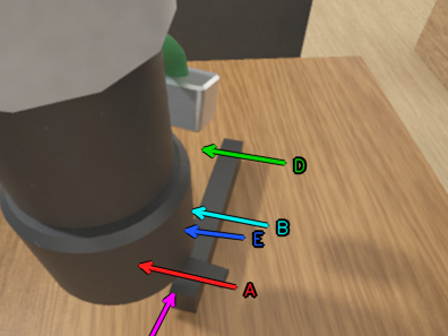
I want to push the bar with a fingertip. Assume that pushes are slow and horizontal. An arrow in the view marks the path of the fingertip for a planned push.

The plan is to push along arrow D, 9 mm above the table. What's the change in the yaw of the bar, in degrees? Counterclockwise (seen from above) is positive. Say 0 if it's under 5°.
25
